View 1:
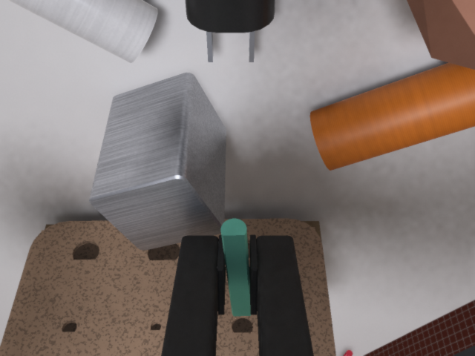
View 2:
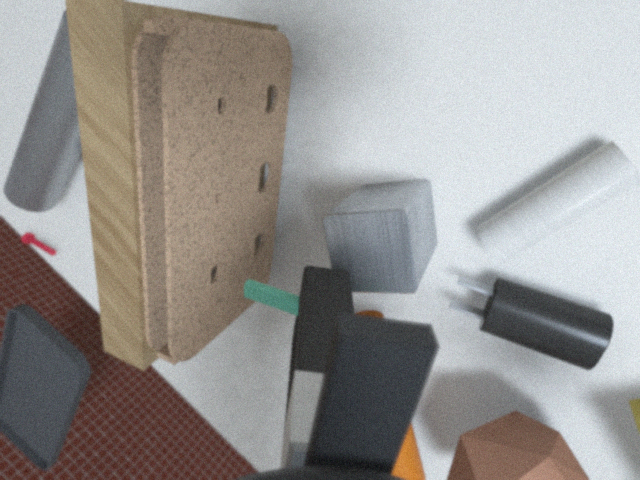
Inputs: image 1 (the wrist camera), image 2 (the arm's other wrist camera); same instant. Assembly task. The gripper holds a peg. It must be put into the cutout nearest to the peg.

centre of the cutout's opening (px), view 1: [242, 326]
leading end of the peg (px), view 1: [241, 310]
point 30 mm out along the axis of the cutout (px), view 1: [241, 291]
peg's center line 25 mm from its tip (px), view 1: [238, 277]
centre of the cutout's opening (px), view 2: [215, 274]
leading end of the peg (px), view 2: [246, 288]
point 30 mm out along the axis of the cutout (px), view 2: [277, 298]
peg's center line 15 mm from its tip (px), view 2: [279, 299]
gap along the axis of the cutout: 16 mm
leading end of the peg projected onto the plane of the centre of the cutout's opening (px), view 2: [213, 275]
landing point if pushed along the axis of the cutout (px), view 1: [242, 328]
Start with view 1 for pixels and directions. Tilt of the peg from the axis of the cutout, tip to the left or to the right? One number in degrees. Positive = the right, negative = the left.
2
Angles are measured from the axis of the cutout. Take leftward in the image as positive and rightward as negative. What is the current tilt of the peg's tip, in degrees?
-2°
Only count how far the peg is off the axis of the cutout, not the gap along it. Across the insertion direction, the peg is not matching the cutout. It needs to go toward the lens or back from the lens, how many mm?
Back from the lens, 1 mm.
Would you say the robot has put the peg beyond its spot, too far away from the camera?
No
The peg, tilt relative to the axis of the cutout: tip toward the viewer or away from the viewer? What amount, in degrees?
1° toward
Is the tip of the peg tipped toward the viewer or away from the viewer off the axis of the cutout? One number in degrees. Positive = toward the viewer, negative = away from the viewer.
1
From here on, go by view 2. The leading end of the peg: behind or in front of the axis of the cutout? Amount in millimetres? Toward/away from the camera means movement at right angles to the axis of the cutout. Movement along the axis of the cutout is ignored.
1 mm in front
